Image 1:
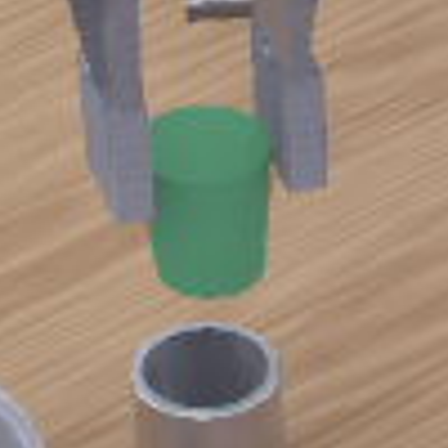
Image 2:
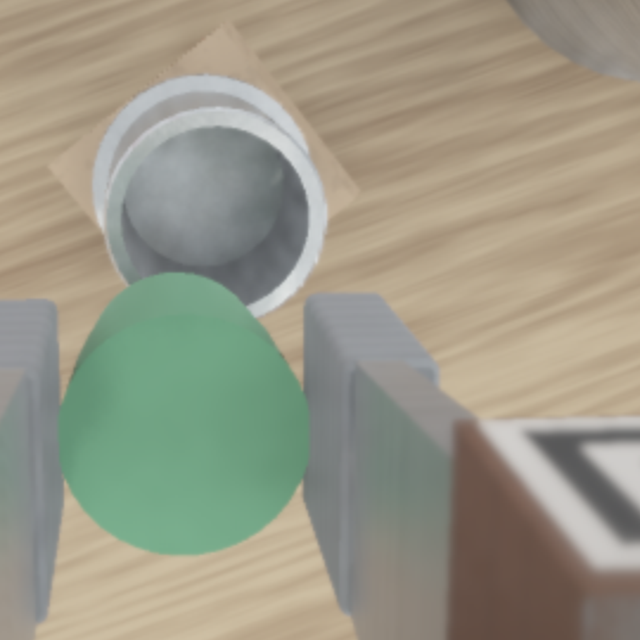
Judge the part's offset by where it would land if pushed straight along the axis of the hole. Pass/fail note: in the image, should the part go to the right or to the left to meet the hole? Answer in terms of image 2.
To the right
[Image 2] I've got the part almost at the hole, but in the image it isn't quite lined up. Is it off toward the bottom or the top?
bottom
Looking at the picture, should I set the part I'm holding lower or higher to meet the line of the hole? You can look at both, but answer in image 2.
higher
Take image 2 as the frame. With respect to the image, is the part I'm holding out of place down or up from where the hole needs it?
down
